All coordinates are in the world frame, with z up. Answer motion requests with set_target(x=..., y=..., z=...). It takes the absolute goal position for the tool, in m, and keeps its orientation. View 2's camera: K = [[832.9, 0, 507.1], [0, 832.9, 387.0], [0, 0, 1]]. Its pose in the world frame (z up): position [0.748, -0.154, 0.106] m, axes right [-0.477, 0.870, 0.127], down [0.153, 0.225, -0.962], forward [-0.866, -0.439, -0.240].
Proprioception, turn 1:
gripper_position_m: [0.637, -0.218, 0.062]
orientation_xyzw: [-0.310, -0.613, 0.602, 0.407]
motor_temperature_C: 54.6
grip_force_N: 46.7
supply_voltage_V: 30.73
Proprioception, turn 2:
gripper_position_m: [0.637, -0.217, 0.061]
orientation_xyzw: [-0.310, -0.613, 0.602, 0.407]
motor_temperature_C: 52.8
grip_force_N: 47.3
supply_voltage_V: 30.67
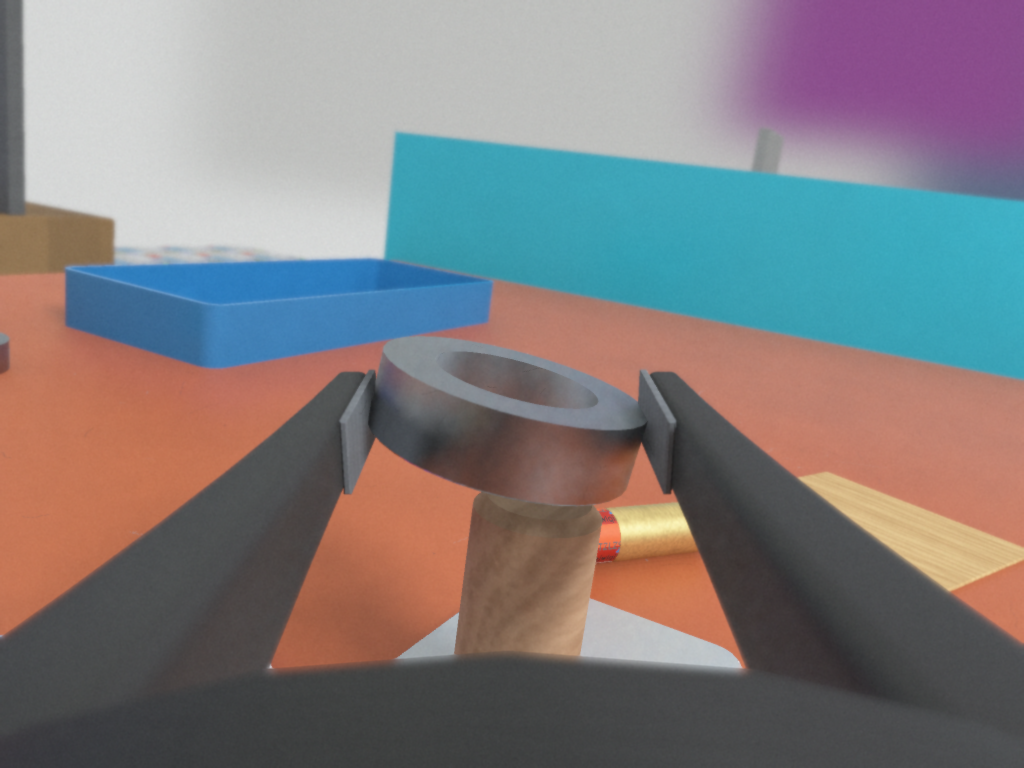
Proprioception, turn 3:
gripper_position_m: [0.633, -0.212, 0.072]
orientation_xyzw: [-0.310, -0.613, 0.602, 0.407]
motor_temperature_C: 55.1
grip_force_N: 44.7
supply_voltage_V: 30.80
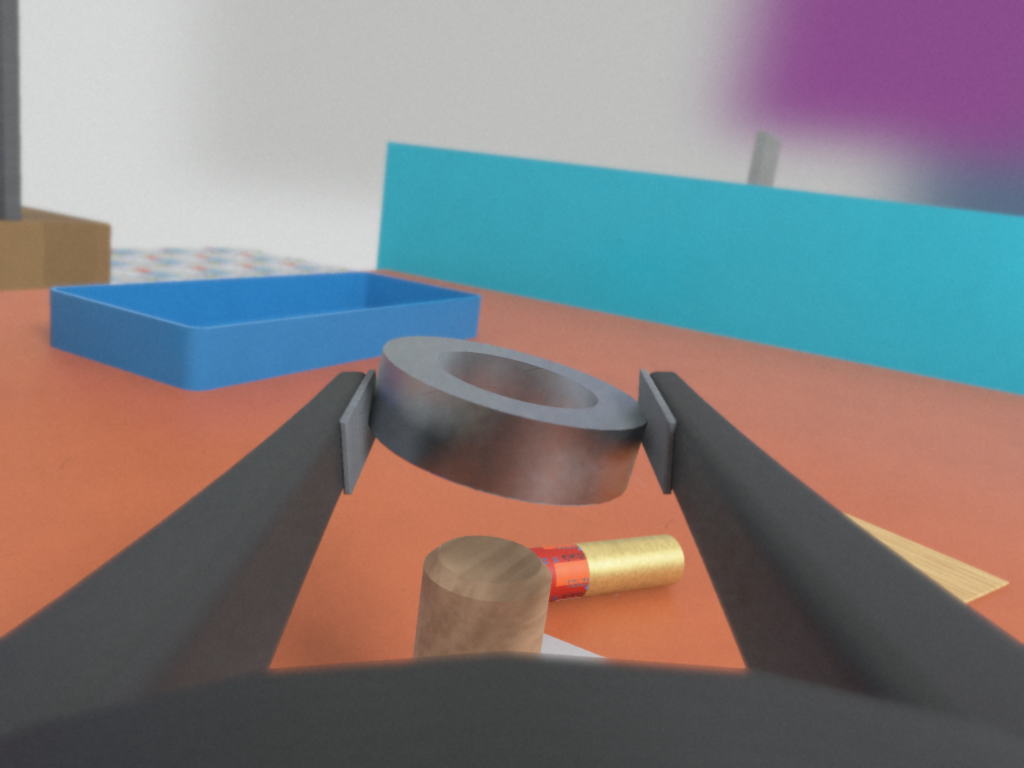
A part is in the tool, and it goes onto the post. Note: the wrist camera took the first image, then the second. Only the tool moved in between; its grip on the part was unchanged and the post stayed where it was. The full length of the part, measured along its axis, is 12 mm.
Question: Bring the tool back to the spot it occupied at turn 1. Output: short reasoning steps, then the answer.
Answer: Now at [0.633, -0.212, 0.072]
Move by [0.004, -0.006, -0.010]
x: 0.633 + 0.004 = 0.637
y: -0.212 - 0.006 = -0.218
z: 0.072 - 0.010 = 0.062
Answer: set_target(x=0.637, y=-0.218, z=0.062)
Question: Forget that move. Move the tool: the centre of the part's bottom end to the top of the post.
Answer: set_target(x=0.634, y=-0.211, z=0.054)
